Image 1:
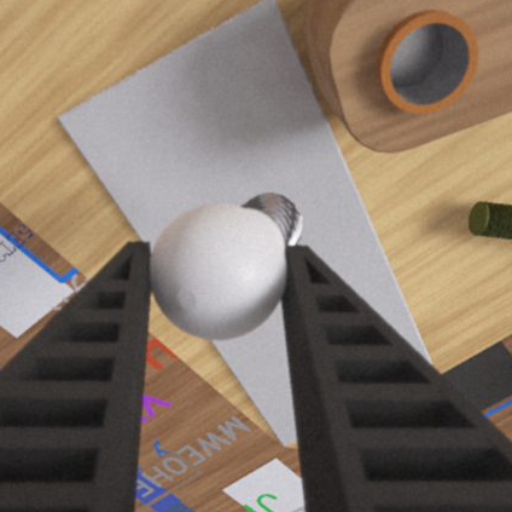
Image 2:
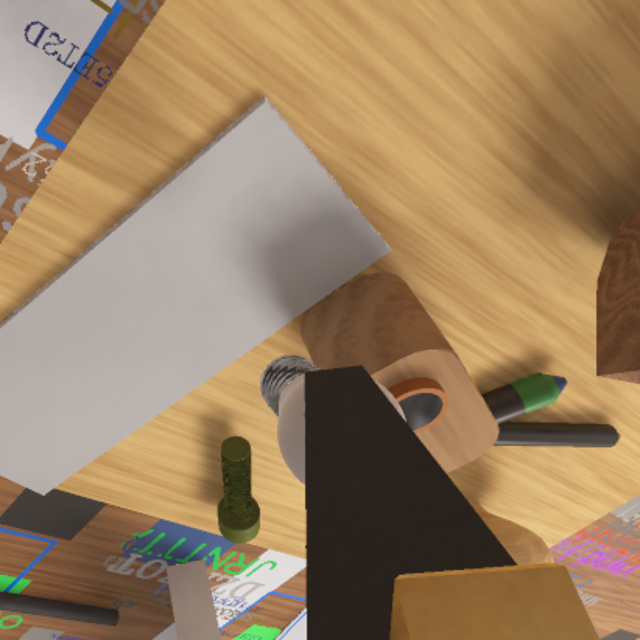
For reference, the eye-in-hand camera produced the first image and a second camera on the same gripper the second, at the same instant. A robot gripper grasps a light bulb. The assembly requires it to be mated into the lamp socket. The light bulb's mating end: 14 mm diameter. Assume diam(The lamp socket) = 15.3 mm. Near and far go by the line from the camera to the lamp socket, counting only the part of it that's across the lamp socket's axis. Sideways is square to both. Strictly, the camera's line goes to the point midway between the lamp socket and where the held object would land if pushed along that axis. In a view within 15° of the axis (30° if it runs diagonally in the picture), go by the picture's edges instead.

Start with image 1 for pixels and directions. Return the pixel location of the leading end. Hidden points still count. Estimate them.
(273, 222)
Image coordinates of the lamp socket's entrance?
(429, 65)
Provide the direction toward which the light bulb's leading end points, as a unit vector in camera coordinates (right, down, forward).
[0.40, -0.37, 0.84]
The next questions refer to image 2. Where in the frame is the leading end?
(287, 382)
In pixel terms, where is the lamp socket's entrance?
(414, 412)
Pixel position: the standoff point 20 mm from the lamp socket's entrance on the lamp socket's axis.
(451, 477)
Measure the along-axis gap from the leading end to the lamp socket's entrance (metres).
0.0030
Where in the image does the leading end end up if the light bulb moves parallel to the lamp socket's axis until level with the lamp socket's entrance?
(283, 372)
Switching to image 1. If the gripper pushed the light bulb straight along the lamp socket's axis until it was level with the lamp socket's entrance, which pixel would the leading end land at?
(271, 216)
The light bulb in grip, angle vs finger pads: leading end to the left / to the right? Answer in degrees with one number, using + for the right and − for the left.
26
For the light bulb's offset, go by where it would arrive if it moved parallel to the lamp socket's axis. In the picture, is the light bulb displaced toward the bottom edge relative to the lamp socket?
Yes
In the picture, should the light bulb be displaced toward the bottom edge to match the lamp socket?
No
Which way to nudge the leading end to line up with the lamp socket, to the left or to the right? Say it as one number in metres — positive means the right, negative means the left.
0.0293
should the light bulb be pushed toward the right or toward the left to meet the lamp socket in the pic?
toward the right
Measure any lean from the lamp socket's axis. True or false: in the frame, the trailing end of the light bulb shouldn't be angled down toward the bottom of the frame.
False
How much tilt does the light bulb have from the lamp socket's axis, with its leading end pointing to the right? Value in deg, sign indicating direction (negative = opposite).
26
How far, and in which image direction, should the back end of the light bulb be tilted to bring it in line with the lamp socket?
26° to the right
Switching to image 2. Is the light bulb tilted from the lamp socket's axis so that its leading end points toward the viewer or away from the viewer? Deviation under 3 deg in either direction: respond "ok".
Away
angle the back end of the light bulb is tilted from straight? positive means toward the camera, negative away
+24°
